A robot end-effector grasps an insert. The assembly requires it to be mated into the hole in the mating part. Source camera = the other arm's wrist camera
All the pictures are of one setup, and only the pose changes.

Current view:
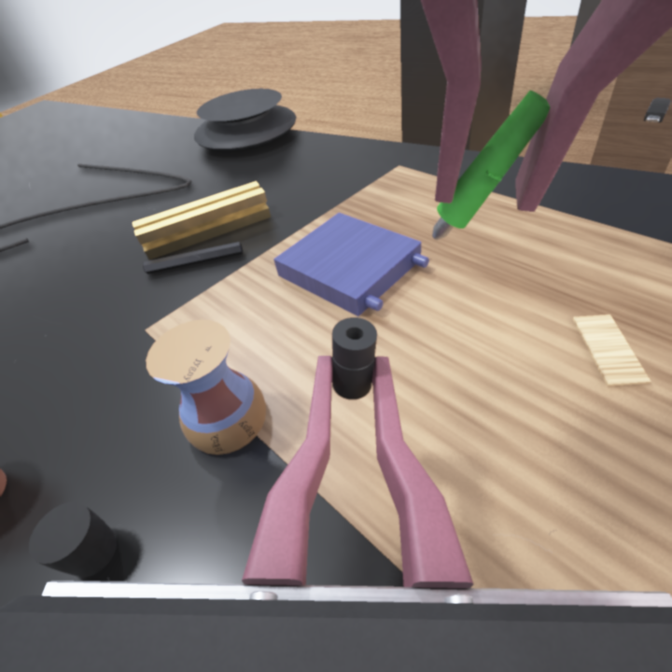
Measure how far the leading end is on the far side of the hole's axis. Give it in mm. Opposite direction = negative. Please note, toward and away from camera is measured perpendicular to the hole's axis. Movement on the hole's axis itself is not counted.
18
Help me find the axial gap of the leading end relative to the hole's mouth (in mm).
22

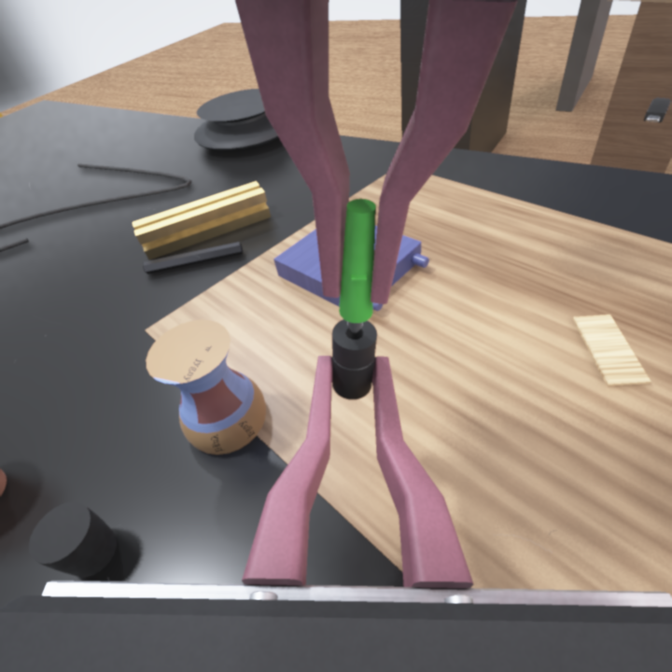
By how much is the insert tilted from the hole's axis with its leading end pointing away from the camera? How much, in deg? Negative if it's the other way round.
0
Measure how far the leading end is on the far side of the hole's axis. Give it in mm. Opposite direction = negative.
0
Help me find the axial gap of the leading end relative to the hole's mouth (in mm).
1
